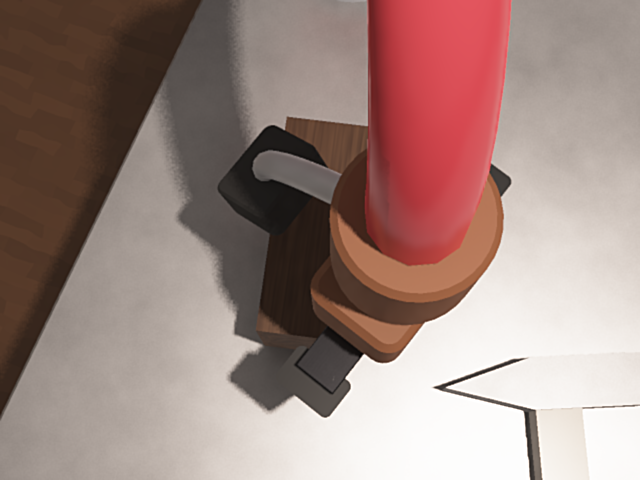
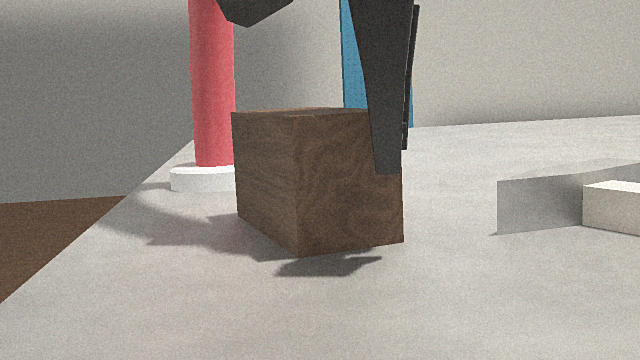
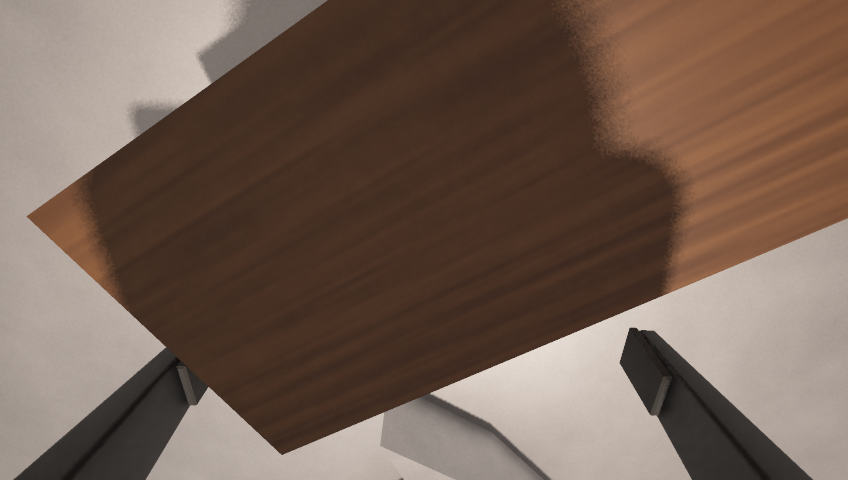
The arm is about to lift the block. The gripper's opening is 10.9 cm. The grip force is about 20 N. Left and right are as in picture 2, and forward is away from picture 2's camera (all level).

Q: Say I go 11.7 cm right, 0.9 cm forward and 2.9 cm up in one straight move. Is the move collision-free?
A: Yes.
